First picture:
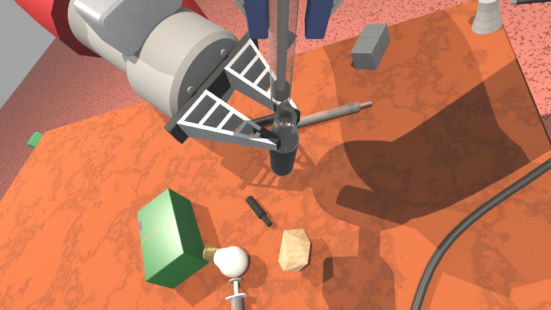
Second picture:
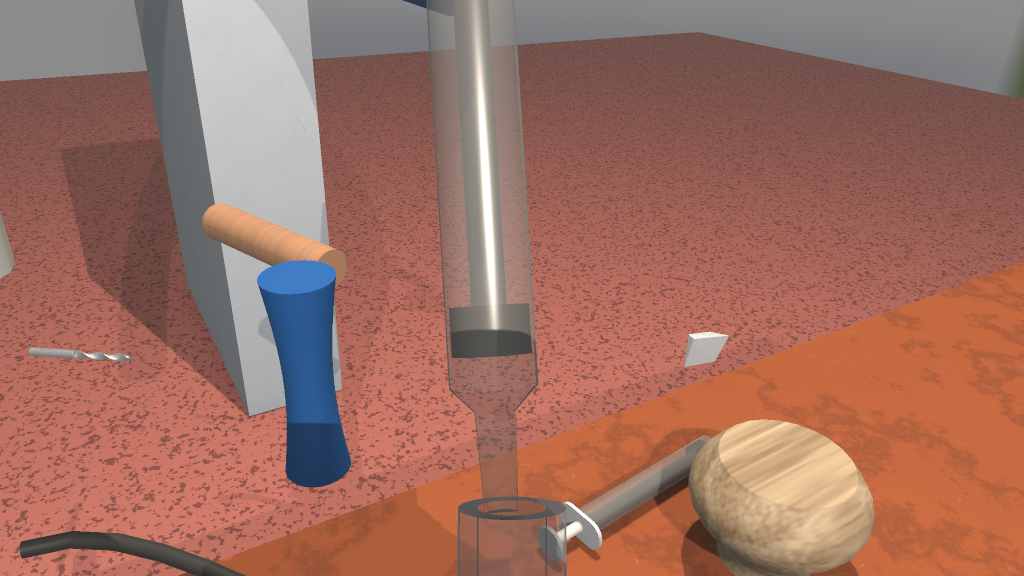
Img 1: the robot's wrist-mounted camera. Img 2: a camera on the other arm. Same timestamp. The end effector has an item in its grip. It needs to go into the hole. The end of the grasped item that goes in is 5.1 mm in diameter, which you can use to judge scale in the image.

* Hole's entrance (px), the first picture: (285, 117)
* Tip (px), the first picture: (280, 110)
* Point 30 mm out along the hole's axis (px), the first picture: (287, 92)
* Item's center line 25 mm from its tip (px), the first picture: (280, 87)
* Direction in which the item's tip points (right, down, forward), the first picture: [0.00, 0.35, 0.94]
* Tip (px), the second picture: (501, 513)
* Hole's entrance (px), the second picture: (512, 507)
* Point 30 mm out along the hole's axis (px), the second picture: (512, 273)
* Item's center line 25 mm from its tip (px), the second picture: (488, 307)
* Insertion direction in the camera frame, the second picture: [0.00, 1.00, -0.08]
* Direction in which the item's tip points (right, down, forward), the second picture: [0.06, 1.00, -0.04]
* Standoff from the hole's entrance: 0.3 mm
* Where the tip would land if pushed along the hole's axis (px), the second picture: (501, 515)
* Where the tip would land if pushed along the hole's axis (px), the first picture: (280, 111)

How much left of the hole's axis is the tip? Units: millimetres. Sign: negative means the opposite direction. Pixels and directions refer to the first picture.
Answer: 3.3

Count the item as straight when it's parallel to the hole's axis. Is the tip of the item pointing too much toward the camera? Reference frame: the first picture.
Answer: Yes

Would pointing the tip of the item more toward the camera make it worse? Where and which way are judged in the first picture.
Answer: Yes

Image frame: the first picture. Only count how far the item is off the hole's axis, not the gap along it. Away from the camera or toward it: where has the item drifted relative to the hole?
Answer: Away from it

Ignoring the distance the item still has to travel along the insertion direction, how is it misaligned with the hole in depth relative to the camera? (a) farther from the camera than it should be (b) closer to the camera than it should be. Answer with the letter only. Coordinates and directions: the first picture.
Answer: a
